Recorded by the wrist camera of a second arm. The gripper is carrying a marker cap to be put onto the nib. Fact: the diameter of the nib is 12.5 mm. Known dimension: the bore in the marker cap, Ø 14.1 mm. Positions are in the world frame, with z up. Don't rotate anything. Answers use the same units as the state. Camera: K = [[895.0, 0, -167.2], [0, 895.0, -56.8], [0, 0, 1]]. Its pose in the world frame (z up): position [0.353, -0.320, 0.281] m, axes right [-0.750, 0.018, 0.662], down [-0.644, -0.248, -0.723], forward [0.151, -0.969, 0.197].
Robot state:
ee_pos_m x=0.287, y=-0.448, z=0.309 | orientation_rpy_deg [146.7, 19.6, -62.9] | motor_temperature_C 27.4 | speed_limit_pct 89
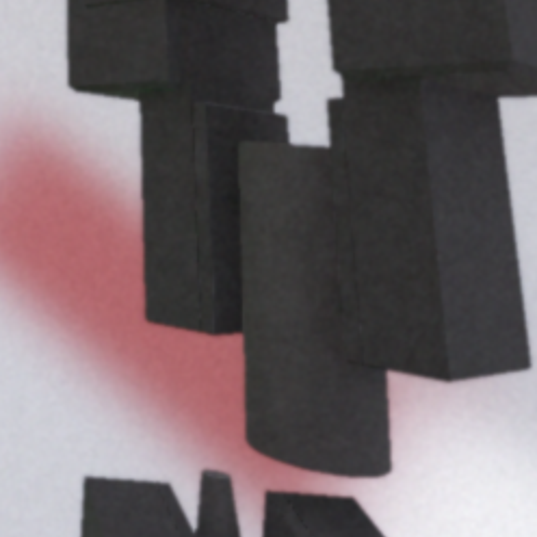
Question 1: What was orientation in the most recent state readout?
[146.7, 19.6, -62.9]
